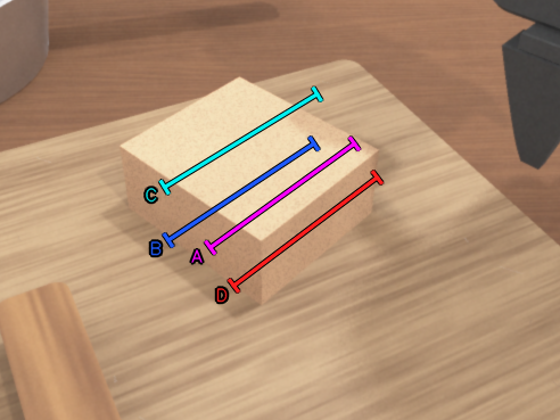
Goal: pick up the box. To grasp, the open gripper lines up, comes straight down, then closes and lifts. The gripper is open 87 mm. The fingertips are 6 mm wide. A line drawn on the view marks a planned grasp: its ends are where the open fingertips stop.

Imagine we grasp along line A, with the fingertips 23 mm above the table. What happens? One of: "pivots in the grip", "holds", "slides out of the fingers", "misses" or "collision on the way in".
holds
